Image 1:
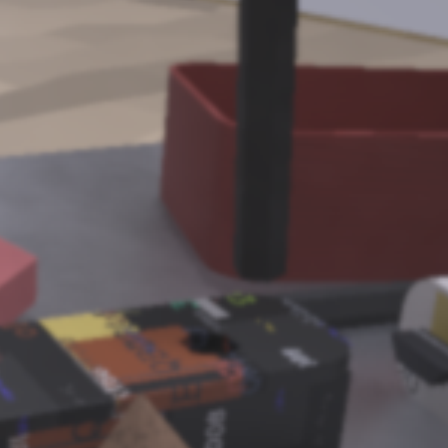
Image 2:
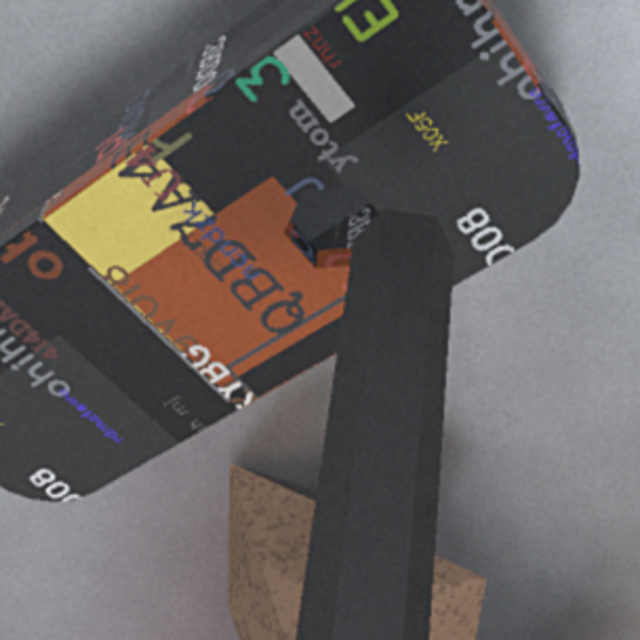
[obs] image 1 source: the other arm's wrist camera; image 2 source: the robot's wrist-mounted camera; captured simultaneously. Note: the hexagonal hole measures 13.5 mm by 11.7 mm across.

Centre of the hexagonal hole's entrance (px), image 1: [209, 344]
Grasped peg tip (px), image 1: [259, 270]
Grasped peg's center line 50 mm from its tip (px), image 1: [267, 38]
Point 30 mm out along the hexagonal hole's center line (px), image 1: [222, 209]
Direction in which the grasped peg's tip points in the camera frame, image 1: [0.02, 0.86, 0.51]
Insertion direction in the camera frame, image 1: [-0.07, 0.91, 0.40]
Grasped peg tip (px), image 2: [404, 247]
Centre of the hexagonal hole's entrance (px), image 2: [335, 228]
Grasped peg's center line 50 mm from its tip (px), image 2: [364, 626]
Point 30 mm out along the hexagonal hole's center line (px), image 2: [323, 378]
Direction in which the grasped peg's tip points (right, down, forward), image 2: [0.10, -0.77, 0.63]
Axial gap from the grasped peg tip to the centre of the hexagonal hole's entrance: 15.2 mm
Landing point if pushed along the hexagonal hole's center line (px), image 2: [404, 178]
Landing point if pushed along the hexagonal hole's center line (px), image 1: [252, 335]
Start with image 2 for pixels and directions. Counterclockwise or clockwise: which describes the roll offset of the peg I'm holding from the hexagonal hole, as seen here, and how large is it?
Clockwise, 14°.
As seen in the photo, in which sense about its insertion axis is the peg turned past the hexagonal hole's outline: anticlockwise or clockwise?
clockwise
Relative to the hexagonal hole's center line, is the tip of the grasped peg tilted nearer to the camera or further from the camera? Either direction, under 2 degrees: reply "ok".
Nearer
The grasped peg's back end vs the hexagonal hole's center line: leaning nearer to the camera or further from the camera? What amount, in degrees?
Further, 8 degrees
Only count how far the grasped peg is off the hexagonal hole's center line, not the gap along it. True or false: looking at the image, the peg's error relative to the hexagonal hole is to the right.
True
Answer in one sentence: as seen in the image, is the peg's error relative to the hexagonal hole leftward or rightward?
Its error is rightward.
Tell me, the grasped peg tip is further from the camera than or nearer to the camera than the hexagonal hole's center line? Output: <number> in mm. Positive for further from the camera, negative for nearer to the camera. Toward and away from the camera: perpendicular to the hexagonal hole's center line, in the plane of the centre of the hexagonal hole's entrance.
-7.6
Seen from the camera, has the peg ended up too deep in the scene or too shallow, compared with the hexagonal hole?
Too shallow
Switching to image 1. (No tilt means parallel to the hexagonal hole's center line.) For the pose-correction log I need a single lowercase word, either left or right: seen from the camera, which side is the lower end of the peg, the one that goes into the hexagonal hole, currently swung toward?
right
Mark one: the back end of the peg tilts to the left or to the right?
left
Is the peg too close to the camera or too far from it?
Too far
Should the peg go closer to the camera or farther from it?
Closer
